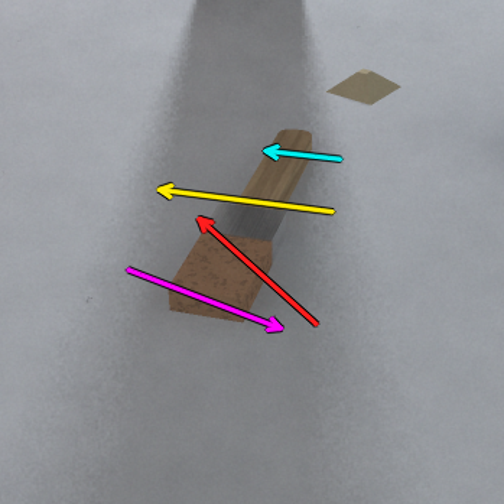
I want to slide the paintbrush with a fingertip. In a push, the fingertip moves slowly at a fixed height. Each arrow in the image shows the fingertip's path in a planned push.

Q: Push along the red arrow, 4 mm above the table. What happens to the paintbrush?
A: It slides, and turns clockwise by about 35° (seen from above).
